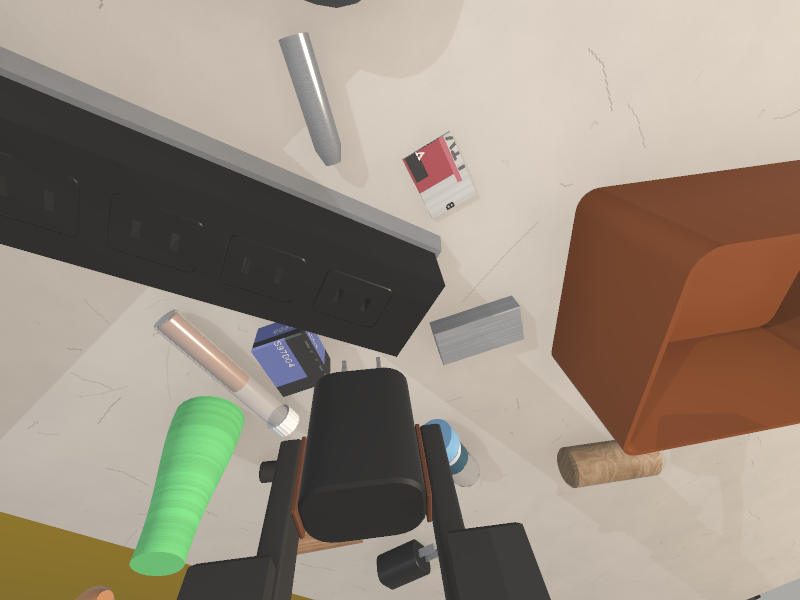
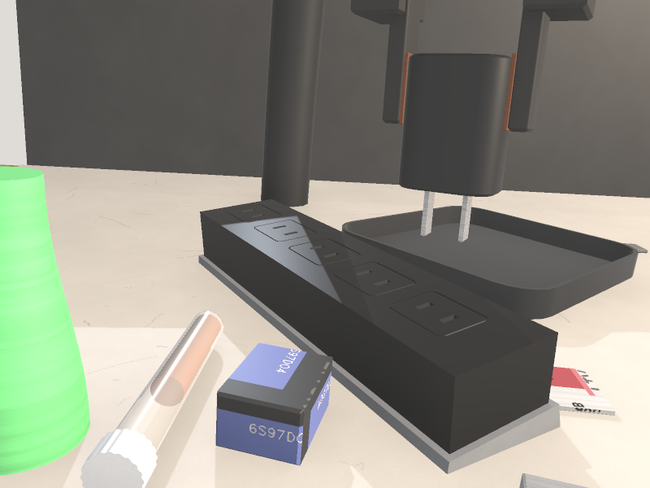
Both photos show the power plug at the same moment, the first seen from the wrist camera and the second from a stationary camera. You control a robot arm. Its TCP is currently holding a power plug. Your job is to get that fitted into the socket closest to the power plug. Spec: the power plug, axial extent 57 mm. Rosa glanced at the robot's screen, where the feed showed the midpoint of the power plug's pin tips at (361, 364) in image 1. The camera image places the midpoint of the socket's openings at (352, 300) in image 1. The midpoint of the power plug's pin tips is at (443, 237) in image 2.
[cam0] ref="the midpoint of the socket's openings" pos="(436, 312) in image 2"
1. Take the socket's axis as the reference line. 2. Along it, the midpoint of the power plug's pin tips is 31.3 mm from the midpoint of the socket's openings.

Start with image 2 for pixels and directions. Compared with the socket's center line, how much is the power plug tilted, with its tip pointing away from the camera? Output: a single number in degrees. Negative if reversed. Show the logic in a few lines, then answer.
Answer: If it were straight, the power plug would be seen about 71° from end-on
It's seen about 78° from end-on
Its back end leans 78 - 71 = 7° further from the camera, so its tip points nearer to the camera
Answer: -7

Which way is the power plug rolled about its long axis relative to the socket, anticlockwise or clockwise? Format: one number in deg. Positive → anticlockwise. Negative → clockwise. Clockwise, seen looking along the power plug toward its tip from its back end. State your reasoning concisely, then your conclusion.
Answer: Across its tip, its midline runs from (423, 234) to (465, 240)
Matched to the socket, that would run from (429, 233) to (459, 242)
So it's rolled about 29° anticlockwise
Answer: 29

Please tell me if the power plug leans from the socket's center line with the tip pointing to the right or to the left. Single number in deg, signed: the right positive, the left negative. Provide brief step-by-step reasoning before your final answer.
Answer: Tip at (443, 237)
50 mm back along its center line: (460, 81)
If it were straight, that would be at (453, 81)
The difference has a component of 7.9 px to the right
At about 3.35 px/mm, that's 7.9 / 3.35 = 2.4 mm
Its back end leans asin(2.4 / 50) = 3° that way, so its tip points to the left
Answer: -3

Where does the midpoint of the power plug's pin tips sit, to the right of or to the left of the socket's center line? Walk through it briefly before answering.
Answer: Tip at (443, 237), socket at (436, 312)
Gap along the axis ≈ 31.3 mm
Pushed straight in, it lands at (439, 322)
Its miss has a component of 3.0 px to the right
Scale that way ≈ 2.86 px/mm
Offset = 3.0 / 2.86 = 1.0 mm
Answer: Right

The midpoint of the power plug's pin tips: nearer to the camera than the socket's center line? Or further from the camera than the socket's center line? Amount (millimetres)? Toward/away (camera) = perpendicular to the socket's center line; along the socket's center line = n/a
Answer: 7.7 mm nearer

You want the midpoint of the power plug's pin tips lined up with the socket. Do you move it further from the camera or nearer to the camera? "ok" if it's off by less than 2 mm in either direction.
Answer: Further
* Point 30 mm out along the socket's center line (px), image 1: (351, 349)
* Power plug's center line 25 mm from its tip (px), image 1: (362, 415)
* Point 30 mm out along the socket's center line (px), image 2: (441, 233)
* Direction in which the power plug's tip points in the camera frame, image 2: [-0.05, 0.97, 0.24]
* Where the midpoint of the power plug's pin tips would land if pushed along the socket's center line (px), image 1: (361, 312)
